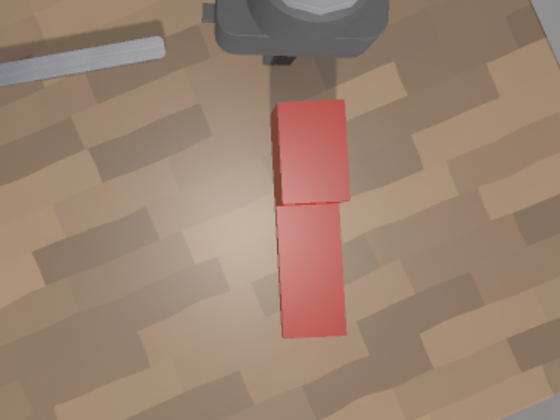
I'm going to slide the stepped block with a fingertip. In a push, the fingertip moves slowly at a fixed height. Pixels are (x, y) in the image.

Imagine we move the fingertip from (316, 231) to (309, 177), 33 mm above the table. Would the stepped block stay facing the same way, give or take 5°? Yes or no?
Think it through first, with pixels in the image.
In the image, it goes mostly up.
The center of mass is at (308, 182).
The push's line passes through the center of mass.
Pushing up, through the center of mass, slides it with almost no turn.
Answer: Yes
